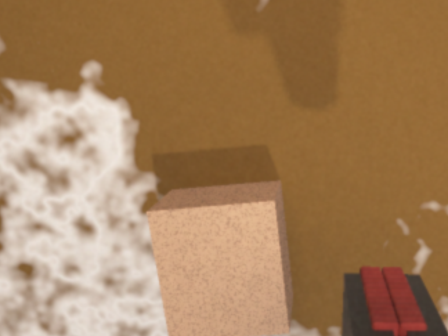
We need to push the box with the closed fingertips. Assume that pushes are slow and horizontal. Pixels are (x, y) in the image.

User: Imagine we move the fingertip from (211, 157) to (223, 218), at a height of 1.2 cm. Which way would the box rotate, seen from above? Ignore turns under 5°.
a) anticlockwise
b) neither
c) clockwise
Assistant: b
